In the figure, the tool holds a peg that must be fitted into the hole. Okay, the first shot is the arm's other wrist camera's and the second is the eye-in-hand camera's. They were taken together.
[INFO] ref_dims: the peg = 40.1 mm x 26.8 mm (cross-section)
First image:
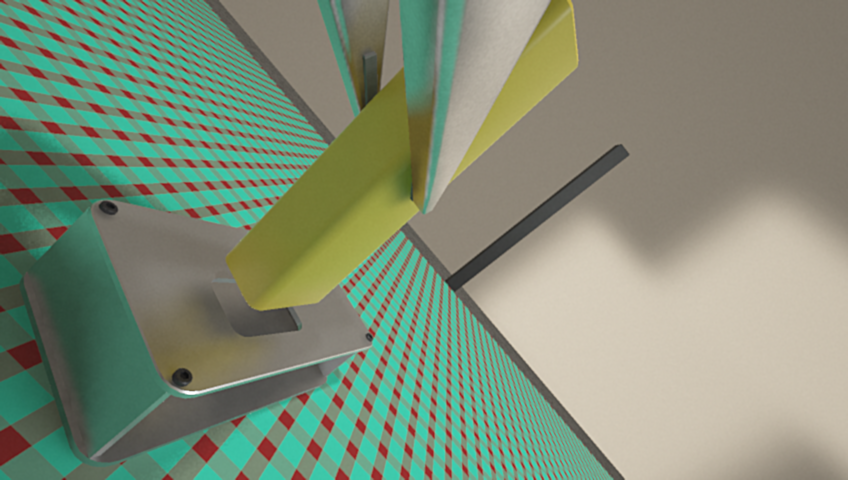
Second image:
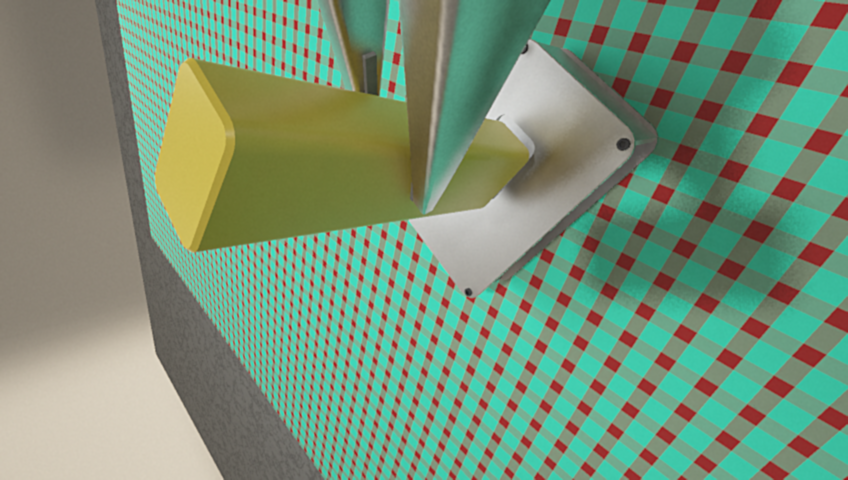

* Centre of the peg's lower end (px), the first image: (275,281)
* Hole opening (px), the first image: (261,306)
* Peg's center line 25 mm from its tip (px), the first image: (313,243)
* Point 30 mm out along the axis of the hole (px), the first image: (312,261)
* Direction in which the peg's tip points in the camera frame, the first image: [-0.72, 0.63, 0.28]
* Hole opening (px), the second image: (496,158)
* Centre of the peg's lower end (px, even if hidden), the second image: (489,166)
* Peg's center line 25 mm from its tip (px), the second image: (462,165)
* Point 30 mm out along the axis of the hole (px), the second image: (461,164)
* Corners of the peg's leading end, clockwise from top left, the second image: (498,120), (531,155), (480,209), (453,175)
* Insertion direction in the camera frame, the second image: [0.68, -0.23, 0.70]
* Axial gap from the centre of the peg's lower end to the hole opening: 11.3 mm
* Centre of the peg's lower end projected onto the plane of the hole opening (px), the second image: (501,164)
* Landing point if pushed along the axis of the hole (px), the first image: (256,297)

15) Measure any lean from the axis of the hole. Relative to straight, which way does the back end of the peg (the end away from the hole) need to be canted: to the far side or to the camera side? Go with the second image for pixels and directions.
Far side

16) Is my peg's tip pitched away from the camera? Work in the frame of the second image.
Yes.

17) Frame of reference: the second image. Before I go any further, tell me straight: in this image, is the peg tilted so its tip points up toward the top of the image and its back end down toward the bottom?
No

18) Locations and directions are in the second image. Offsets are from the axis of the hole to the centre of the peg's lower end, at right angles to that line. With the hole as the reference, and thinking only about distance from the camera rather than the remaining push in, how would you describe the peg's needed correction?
Further from the camera

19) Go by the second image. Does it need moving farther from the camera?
Yes.

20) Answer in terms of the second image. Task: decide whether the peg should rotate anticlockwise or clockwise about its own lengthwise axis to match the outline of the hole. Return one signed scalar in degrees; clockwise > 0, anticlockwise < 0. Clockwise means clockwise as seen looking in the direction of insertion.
0

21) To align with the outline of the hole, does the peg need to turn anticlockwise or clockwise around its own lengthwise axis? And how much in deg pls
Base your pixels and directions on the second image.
0 degrees

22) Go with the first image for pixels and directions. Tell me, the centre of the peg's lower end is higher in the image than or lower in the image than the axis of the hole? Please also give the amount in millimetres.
3.8 mm higher

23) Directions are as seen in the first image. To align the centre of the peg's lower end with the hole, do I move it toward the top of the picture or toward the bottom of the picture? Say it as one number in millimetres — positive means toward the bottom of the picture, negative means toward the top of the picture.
3.8
